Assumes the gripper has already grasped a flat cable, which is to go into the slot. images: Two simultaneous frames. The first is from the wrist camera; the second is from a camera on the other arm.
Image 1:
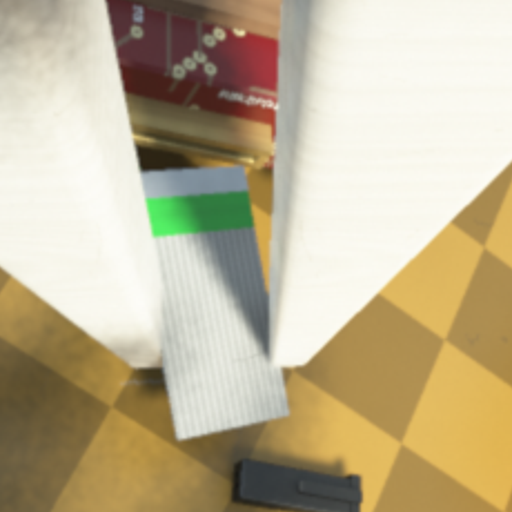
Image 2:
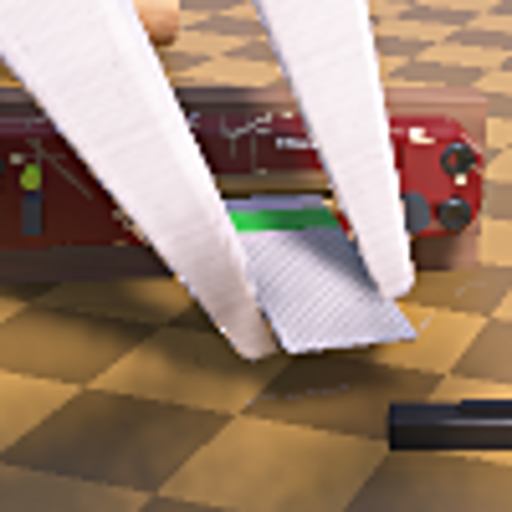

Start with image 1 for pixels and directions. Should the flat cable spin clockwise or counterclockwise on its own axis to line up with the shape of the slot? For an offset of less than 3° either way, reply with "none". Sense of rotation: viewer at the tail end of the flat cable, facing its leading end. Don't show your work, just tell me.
Counterclockwise
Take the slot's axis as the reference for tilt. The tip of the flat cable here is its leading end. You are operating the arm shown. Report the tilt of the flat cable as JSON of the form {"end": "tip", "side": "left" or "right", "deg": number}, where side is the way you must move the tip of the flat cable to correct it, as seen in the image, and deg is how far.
{"end": "tip", "side": "right", "deg": 10}
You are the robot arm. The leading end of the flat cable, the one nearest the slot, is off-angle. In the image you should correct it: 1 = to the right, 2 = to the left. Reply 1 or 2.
1
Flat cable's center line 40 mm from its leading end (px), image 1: (233, 420)
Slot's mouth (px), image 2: (268, 197)
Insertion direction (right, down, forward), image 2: [-0.25, -0.21, 0.95]
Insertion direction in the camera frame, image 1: [-0.03, -0.96, 0.28]
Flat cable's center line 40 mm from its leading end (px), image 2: (352, 340)
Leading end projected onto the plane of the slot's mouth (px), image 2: (258, 188)
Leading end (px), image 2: (261, 199)
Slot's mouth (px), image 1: (192, 146)
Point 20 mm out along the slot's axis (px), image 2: (277, 238)
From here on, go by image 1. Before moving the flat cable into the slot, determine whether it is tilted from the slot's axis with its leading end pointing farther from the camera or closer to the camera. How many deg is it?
Closer, 19°
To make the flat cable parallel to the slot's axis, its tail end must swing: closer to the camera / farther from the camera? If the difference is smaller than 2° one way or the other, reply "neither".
Closer
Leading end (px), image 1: (186, 169)
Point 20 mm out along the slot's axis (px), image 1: (194, 260)
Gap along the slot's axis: 5 mm
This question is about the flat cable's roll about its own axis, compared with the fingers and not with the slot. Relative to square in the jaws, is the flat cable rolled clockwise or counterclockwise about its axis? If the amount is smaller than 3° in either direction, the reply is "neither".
Clockwise
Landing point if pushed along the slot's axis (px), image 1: (186, 139)
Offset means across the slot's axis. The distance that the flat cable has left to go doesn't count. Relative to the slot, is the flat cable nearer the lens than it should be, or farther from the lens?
Nearer
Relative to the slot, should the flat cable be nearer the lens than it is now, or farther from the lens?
Farther
